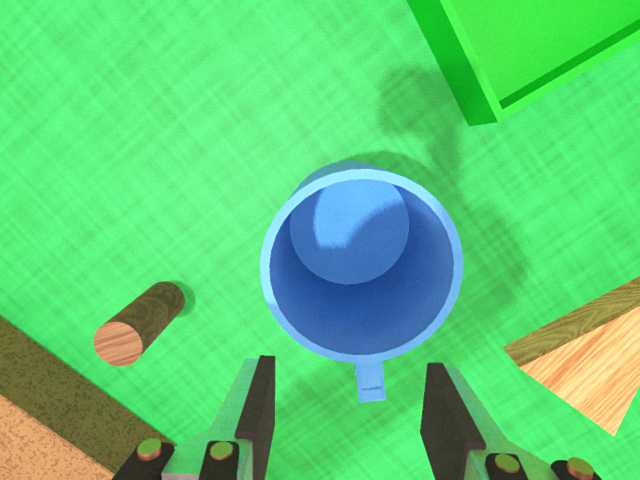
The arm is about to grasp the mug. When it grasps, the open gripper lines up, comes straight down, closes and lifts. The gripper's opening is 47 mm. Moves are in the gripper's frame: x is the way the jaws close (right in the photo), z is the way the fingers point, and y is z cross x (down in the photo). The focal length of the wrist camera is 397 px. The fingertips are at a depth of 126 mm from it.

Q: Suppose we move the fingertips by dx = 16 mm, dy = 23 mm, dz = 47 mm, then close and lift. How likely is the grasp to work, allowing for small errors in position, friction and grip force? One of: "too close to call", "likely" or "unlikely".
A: too close to call

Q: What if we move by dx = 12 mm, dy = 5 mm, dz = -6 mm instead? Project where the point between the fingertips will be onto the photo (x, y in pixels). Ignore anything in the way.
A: [388, 421]

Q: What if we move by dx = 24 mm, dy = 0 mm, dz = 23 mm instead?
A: [409, 360]

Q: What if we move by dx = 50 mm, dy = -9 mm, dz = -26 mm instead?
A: [556, 433]

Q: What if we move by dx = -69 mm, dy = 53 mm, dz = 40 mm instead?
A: [183, 438]

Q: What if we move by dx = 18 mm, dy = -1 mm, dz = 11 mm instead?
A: [400, 374]

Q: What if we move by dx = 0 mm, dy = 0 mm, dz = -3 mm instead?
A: [349, 400]

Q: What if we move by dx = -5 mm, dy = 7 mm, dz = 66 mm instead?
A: [330, 324]
